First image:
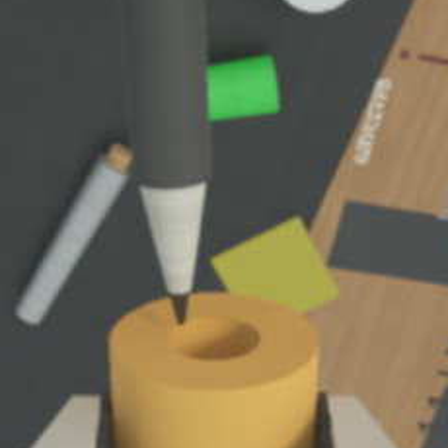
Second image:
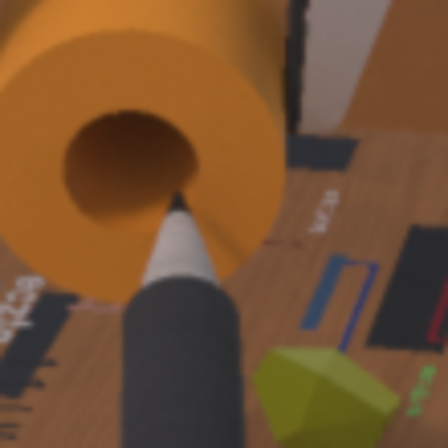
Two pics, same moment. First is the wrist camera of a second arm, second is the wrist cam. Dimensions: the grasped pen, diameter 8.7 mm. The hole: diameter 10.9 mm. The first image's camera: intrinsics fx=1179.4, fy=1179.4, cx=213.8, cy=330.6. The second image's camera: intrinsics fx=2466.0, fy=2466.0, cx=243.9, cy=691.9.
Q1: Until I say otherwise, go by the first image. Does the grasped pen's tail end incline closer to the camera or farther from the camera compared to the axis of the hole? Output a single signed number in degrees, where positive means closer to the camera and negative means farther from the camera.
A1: -2

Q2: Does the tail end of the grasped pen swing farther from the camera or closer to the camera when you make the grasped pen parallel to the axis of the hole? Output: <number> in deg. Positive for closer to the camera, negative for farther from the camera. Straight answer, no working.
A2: 2

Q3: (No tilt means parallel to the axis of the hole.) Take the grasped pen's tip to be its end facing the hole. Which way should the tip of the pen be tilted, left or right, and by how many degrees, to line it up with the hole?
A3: Left, 2 degrees
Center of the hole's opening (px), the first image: (213, 338)
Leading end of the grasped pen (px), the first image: (181, 324)
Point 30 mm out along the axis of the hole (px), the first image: (213, 83)
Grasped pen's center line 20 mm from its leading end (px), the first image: (171, 158)
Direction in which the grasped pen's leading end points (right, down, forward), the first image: [0.04, 0.90, 0.43]
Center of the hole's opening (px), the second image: (131, 172)
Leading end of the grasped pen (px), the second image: (178, 195)
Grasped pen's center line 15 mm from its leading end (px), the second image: (180, 302)
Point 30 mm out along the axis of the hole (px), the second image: (113, 386)
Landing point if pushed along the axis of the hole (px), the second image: (178, 188)
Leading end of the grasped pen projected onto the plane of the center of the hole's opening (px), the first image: (181, 333)

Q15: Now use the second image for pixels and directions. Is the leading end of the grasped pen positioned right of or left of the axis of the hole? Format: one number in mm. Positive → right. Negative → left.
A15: 3.8
